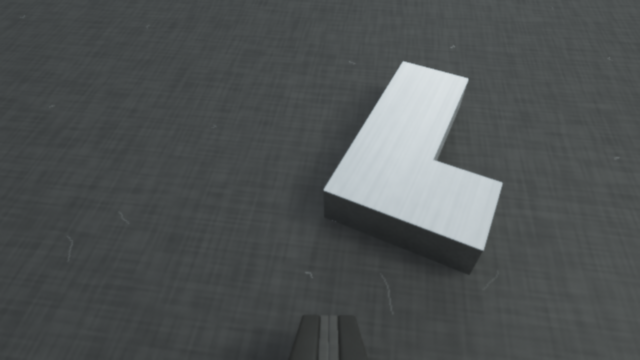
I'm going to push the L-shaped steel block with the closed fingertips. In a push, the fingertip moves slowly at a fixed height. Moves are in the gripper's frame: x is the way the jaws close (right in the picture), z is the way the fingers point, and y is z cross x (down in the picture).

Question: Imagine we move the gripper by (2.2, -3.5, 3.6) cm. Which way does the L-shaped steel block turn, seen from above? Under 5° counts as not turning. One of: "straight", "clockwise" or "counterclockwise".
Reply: straight

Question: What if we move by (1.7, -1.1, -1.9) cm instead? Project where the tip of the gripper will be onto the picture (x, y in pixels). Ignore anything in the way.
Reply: (405, 326)

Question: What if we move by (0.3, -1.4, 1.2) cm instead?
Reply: (339, 270)
